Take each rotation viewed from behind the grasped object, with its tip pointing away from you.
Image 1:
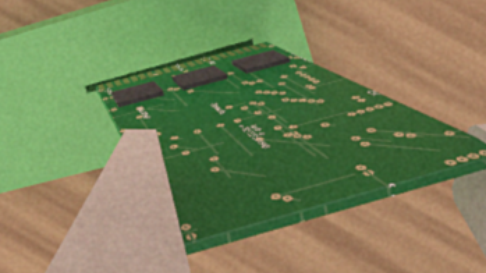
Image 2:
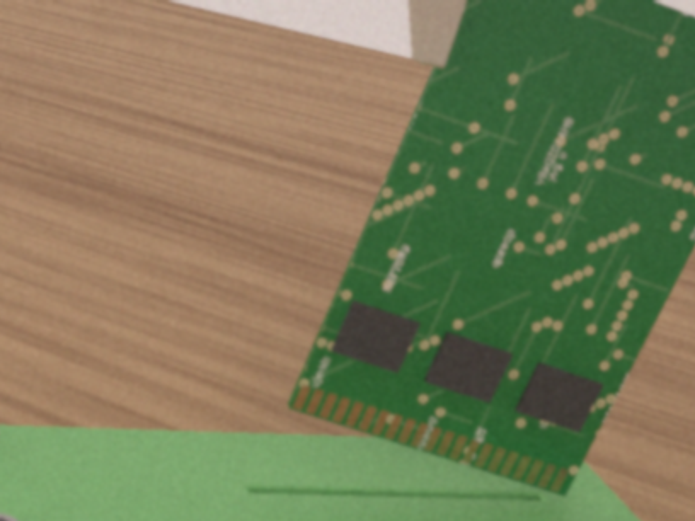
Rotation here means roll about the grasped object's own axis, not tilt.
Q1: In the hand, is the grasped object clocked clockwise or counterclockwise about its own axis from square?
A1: Counterclockwise
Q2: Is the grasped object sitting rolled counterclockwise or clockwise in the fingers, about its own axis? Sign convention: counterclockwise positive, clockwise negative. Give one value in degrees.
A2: 11
